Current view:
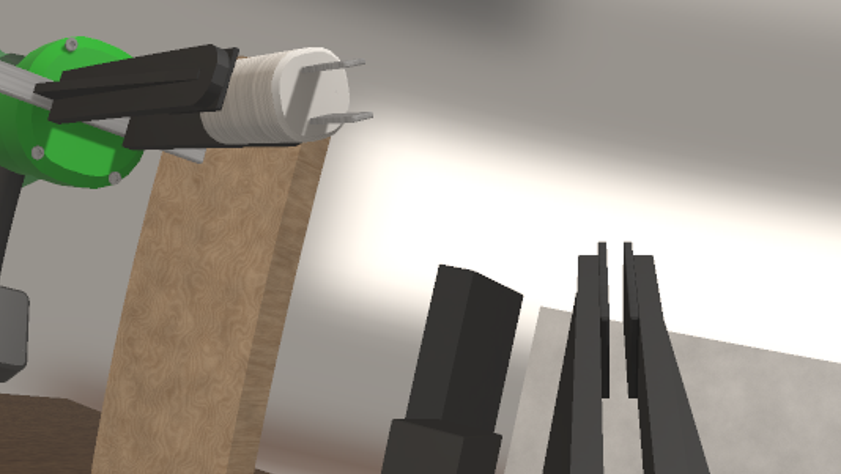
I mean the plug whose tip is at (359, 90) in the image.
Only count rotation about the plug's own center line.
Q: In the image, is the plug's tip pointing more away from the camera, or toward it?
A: toward
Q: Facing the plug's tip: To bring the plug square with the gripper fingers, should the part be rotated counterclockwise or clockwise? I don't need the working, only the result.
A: clockwise
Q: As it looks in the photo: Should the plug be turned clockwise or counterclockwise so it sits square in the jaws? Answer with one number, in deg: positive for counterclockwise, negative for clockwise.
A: -30
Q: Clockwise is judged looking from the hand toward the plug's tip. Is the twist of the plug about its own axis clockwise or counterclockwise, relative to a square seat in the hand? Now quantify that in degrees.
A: 30 deg clockwise
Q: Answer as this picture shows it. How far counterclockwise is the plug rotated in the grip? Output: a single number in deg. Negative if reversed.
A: +30
